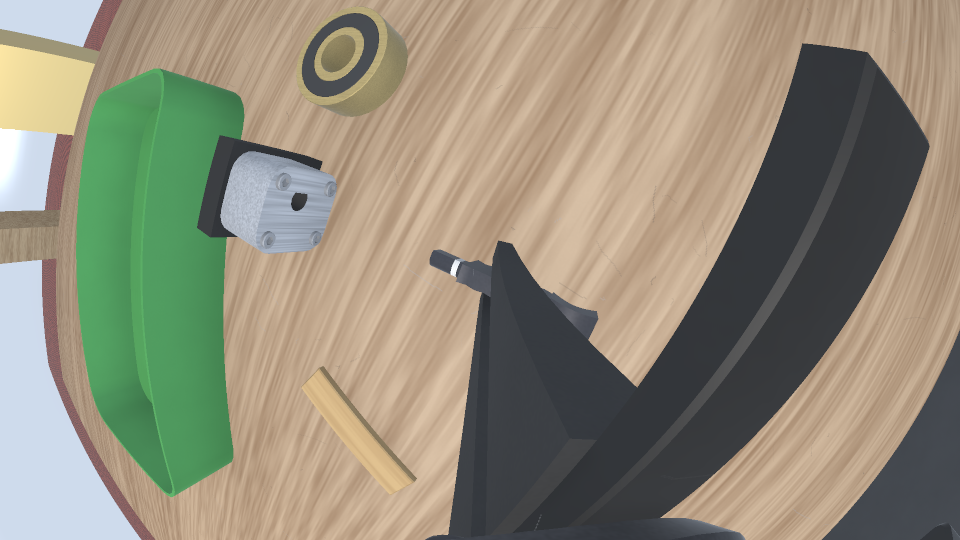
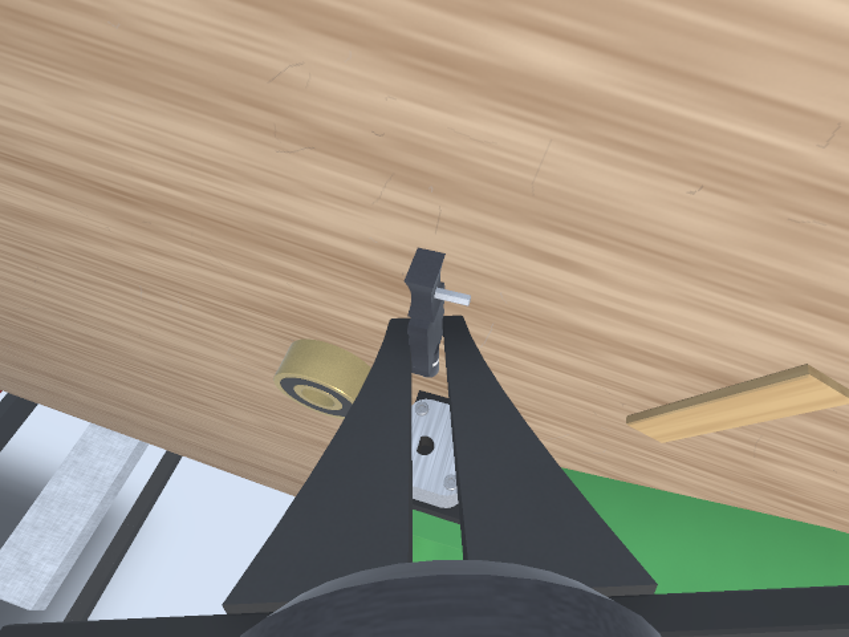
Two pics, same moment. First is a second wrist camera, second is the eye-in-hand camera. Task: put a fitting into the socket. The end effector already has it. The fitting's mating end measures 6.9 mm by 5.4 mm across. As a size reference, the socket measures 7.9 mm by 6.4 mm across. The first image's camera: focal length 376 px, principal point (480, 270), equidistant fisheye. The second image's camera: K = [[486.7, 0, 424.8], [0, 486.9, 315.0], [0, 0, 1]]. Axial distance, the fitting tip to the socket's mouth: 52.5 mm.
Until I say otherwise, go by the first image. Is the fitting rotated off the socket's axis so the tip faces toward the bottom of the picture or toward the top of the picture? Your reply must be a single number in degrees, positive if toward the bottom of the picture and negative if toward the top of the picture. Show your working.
Tip at (434, 255)
50 mm back along its center line: (582, 321)
If it were straight, that would be at (582, 320)
The difference has a component of 0.2 px toward the bottom of the picture
At about 3.37 px/mm, that's 0.2 / 3.37 = 0.1 mm
Its tail end leans asin(0.1 / 50) = 0° that way
Answer: 0
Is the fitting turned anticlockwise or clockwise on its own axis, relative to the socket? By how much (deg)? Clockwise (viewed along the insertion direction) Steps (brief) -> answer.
Across its tip, its midline runs from (431, 263) to (437, 247)
Matched to the socket, that would run from (431, 263) to (437, 247)
So it's rolled about 0°
Answer: 0°
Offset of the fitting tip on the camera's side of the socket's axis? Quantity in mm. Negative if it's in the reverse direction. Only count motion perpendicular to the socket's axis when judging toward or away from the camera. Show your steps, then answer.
The first image: tip at (434, 255), socket at (299, 200)
The second image: tip at (428, 368), socket at (424, 445)
Let g be the gap along the axis, d the offset away from the first image's camera, and s the offset downward in the first image
s ≈ -1.9 mm
In the first image it looks 45.2 mm out along the axis: 0.75 g + 0.66 d + 0.01 s = 45.2
In the second image it looks 3.2 mm across the axis (right is positive): 0.55 d + 0.83 s = 3.2
Solving: g = 52.6 mm, d = 8.7 mm
Answer: -8.7
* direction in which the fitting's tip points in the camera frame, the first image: [-0.89, -0.40, 0.21]
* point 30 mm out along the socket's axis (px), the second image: (422, 418)
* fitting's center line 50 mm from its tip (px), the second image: (425, 276)
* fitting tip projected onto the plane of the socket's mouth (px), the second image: (430, 425)
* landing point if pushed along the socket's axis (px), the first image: (315, 201)
